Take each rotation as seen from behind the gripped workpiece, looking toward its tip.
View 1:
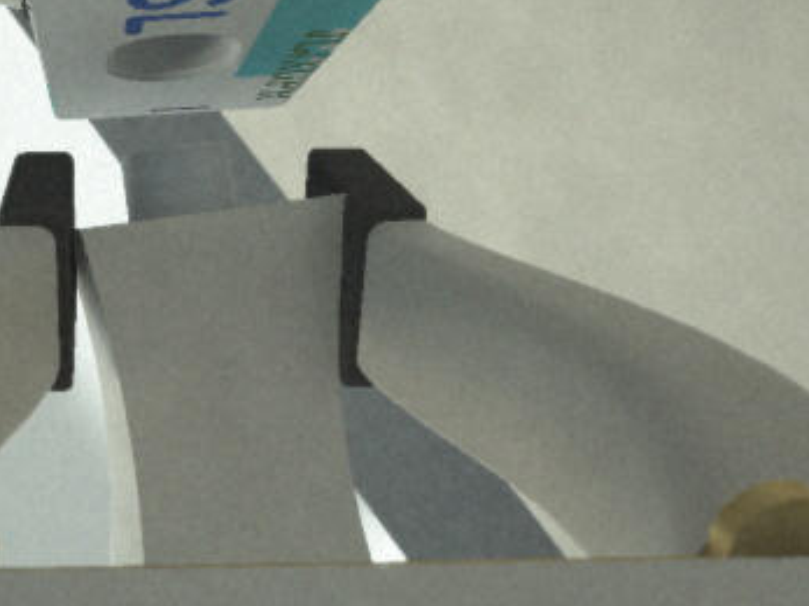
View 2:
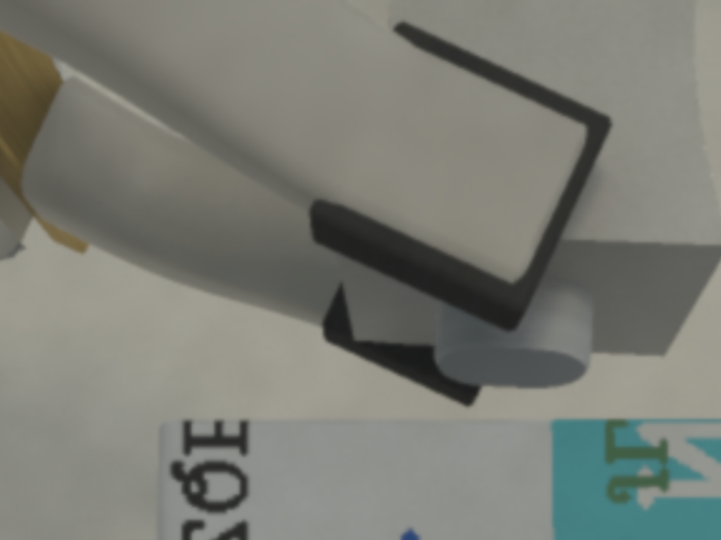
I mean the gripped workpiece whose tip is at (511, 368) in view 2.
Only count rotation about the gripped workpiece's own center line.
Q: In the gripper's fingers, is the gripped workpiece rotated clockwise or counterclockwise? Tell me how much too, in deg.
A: clockwise, 6°
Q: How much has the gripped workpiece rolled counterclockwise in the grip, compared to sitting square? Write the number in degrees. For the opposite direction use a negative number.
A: -6
